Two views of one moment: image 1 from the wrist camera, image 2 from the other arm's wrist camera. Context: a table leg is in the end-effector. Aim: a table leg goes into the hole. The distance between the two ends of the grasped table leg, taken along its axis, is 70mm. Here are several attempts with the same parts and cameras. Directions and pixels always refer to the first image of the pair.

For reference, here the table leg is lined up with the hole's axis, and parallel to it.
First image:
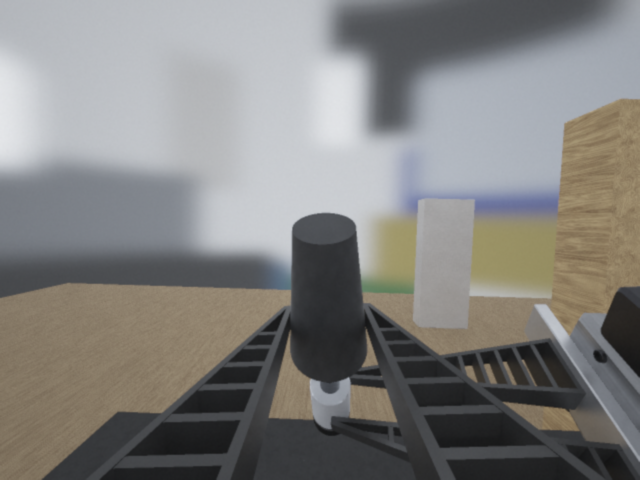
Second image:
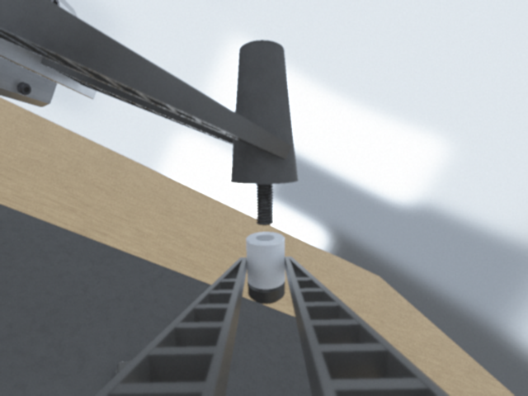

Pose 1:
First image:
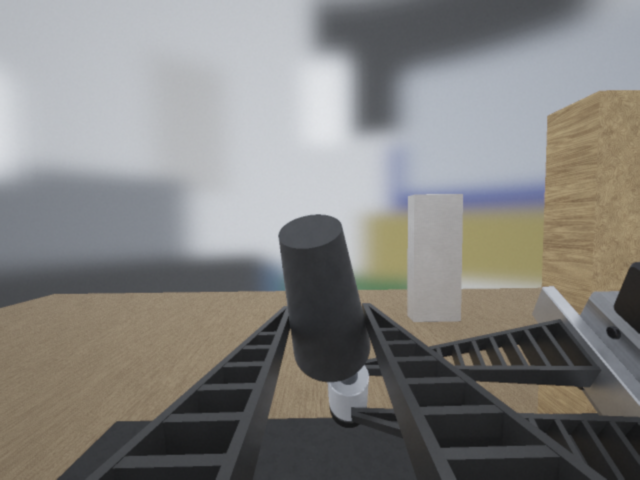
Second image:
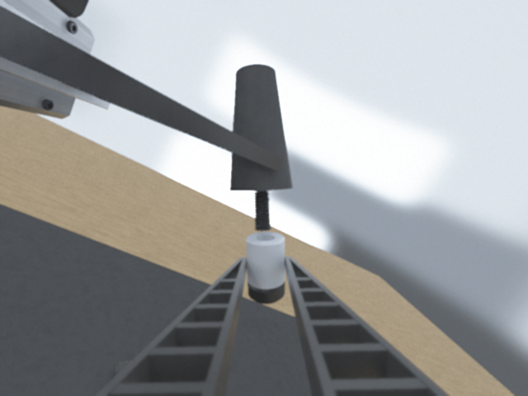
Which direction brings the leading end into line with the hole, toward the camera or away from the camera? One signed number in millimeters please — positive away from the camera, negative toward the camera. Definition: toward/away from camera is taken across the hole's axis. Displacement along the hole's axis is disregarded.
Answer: 1
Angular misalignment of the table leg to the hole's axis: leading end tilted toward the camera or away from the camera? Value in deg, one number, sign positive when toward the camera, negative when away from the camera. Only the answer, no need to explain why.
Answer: -1
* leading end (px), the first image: (336, 372)
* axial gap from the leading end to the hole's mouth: 2 mm

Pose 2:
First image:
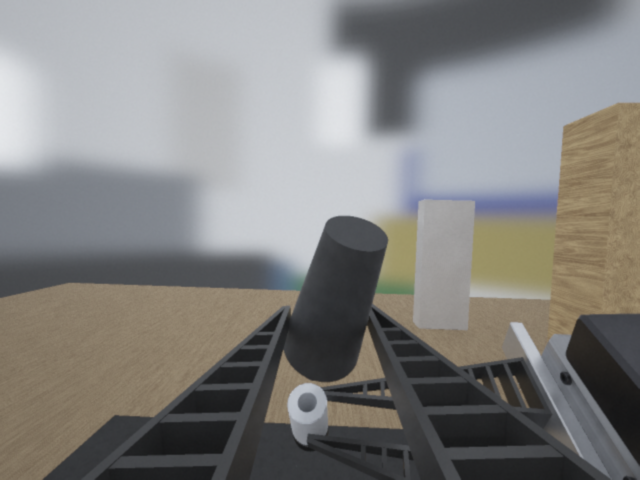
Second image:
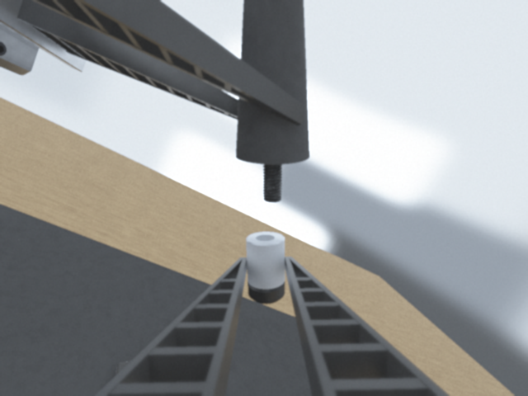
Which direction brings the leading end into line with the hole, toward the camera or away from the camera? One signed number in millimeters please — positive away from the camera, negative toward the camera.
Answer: -2
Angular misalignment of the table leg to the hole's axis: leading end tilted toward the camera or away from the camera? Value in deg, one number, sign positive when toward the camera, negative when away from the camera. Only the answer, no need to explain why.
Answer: -3
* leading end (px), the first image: (312, 372)
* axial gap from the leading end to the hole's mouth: 18 mm
